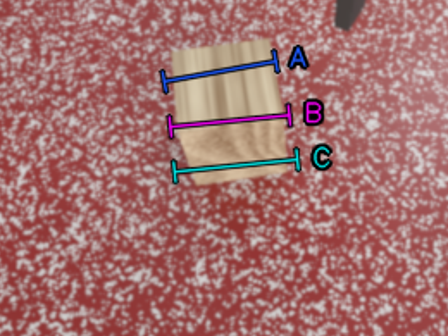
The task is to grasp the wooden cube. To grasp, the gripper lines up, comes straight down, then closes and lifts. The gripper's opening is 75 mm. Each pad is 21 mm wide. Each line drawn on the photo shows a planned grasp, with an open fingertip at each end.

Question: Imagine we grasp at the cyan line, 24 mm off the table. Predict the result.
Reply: It's held firmly, and lifts cleanly.
